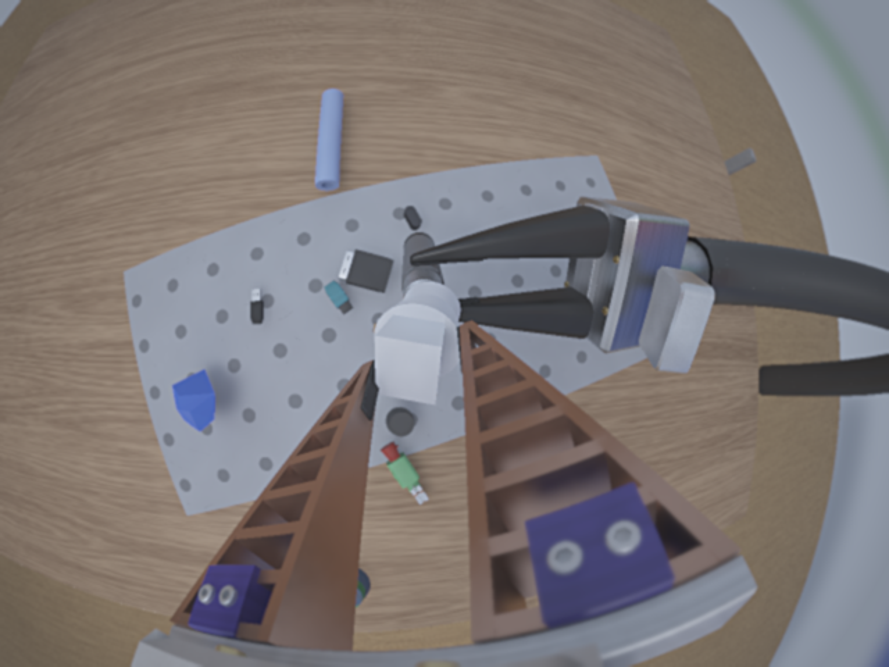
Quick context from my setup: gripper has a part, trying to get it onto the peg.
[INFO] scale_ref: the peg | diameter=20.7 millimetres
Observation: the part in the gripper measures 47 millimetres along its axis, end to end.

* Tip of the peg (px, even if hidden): [424, 301]
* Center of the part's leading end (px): [431, 308]
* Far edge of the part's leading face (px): [434, 332]
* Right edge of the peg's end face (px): [441, 299]
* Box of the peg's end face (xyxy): [406, 284, 441, 316]
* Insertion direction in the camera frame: [-0.07, -0.48, 0.87]
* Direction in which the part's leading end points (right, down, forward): [0.17, -0.55, 0.82]
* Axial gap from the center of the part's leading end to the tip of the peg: 10.7 mm
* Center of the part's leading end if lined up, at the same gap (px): [425, 310]
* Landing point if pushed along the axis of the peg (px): [430, 299]
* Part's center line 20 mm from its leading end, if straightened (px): [434, 327]

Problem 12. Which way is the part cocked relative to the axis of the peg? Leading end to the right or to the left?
Right

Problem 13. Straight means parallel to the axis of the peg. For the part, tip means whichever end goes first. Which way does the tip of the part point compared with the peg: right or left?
Right

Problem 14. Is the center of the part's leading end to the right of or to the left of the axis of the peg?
Right

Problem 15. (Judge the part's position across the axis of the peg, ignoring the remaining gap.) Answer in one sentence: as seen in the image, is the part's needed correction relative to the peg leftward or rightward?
Its needed correction is leftward.

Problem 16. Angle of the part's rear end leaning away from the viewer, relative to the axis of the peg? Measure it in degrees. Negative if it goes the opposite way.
4

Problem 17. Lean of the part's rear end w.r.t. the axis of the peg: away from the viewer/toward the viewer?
Away
